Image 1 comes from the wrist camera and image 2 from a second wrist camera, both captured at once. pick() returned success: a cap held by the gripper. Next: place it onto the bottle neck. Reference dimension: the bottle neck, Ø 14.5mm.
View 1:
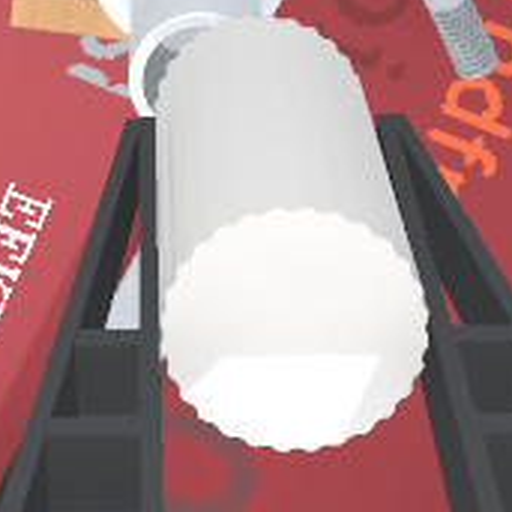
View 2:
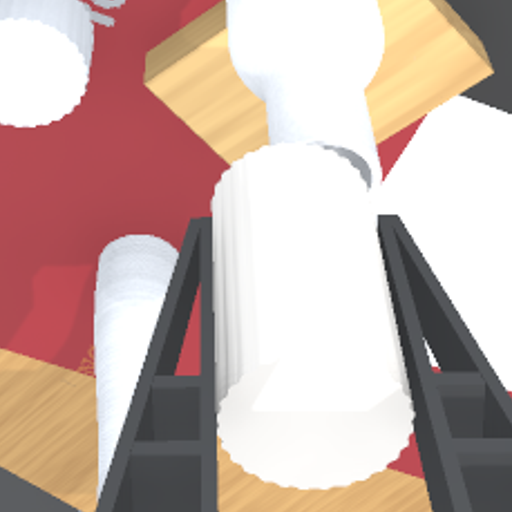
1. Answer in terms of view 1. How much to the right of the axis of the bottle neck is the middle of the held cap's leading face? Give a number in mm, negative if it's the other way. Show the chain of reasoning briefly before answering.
Leading end at [259, 113], bottle neck at [201, 82]
Gap along the axis ≈ 4.9 mm
Pushed straight on, it lands at [255, 87]
Its miss has a component of 52.2 px to the right
Scale that way ≈ 10.03 px/mm
Offset = 52.2 / 10.03 = 5.2 mm
=> 5.2

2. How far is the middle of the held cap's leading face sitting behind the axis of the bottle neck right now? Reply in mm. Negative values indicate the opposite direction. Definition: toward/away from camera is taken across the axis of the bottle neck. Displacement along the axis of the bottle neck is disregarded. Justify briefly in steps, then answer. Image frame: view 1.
View 1: leading end at [259, 113], bottle neck at [201, 82]
View 2: leading end at [290, 204], bottle neck at [327, 180]
Let g be the gap along the axis, d the offset away from view 1's camera, and s the offset to the right in view 1
s ≈ 5.2 mm
In view 1 it looks 3.3 mm out along the axis: 0.48 g + 0.88 d - 0.03 s = 3.3
In view 2 it looks 2.4 mm out along the axis: 0.7 g - 0.72 d - 0.03 s = 2.4
Solving: g = 4.9 mm, d = 1.2 mm
=> 1.2
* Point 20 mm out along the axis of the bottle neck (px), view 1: [213, 201]
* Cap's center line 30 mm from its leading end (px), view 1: [294, 331]
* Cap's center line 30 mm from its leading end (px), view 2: [314, 423]
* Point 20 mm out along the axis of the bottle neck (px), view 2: [347, 307]
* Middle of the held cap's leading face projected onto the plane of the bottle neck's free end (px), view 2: [287, 177]
